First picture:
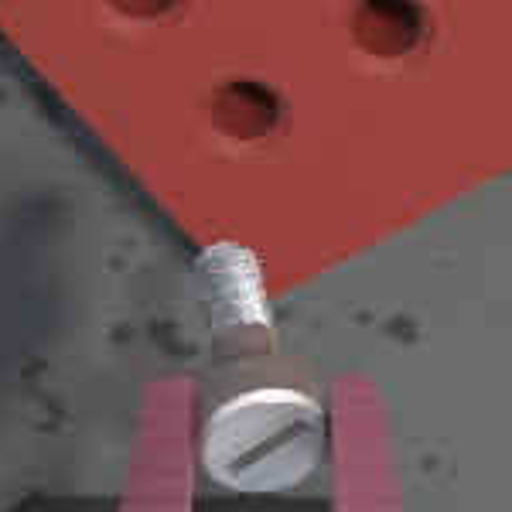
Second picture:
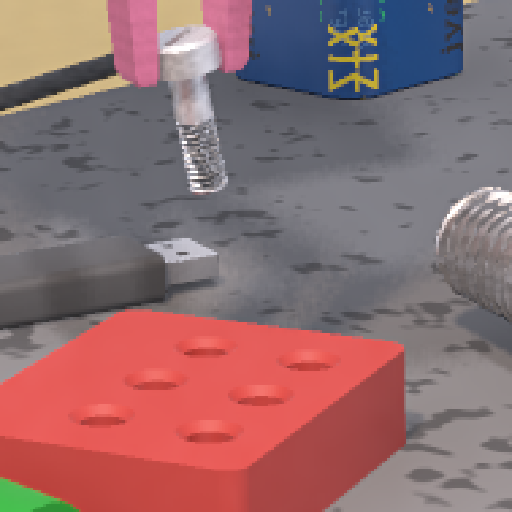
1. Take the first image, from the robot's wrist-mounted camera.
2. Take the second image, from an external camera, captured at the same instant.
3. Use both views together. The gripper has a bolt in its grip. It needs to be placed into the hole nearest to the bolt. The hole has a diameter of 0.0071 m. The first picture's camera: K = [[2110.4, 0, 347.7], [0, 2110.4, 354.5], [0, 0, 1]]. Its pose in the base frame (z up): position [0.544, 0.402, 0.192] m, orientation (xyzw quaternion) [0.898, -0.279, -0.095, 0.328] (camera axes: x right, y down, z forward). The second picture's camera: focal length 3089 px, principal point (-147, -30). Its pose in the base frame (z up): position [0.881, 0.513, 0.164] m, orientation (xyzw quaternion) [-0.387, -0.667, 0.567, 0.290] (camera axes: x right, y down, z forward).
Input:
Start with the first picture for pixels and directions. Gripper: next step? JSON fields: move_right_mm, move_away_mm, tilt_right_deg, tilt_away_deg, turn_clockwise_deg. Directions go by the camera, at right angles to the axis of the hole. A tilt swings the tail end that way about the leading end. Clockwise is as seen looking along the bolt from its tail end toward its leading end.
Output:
{"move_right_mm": 1.1, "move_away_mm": 0.6, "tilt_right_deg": -10, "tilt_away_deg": 0, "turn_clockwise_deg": 0}
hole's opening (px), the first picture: (243, 118)
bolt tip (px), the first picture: (225, 267)
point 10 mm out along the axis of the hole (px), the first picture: (241, 175)
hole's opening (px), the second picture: (205, 346)
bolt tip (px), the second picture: (208, 187)
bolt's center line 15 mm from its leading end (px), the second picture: (190, 94)
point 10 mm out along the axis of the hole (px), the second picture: (203, 284)
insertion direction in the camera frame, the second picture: [0.05, 0.98, 0.19]
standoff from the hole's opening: 25.3 mm
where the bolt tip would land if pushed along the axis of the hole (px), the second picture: (213, 346)
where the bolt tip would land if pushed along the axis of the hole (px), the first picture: (233, 112)
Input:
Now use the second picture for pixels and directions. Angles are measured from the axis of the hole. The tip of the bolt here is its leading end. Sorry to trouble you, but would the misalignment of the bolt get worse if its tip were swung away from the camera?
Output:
Yes
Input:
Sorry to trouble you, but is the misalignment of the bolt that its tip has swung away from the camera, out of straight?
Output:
Yes
